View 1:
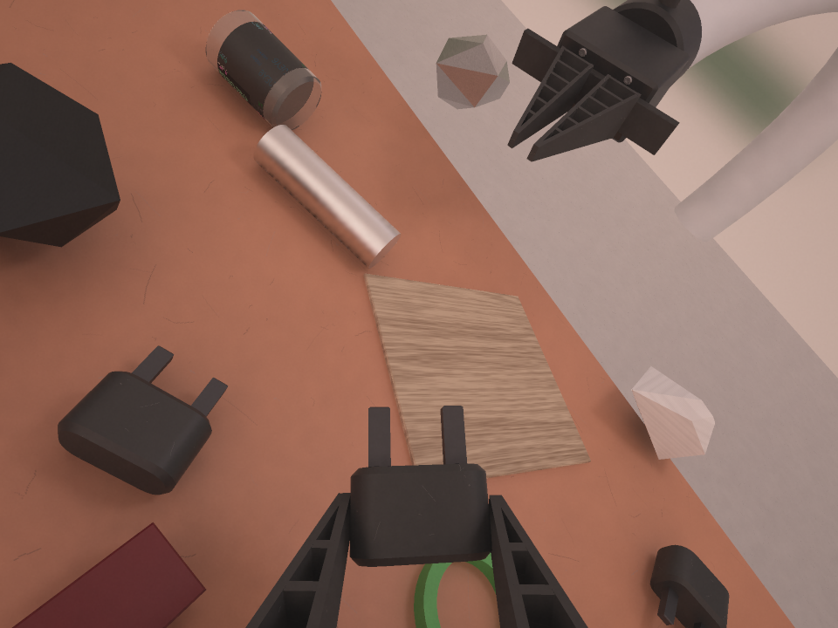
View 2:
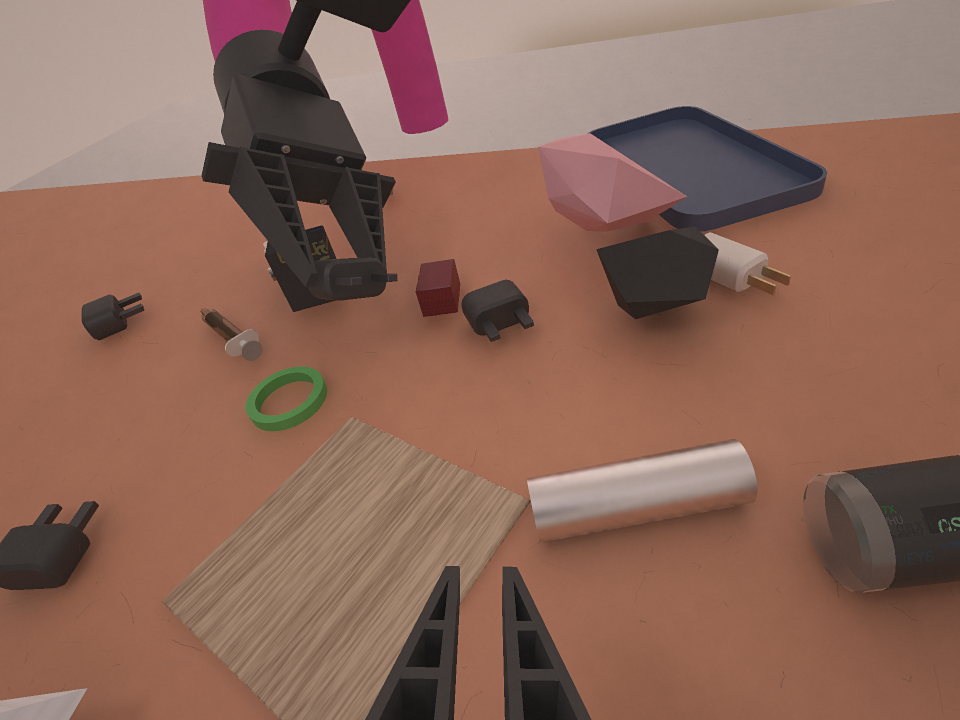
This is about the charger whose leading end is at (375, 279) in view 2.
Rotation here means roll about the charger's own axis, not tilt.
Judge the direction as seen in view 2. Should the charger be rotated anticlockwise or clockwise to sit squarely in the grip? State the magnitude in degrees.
clockwise, 7°

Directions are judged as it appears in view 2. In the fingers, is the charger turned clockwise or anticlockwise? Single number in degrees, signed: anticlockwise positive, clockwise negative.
7

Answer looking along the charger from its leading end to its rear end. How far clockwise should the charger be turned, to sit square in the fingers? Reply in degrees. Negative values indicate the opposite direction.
7

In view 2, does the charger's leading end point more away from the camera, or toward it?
toward

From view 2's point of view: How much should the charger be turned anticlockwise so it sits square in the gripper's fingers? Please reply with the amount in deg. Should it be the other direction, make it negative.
-7
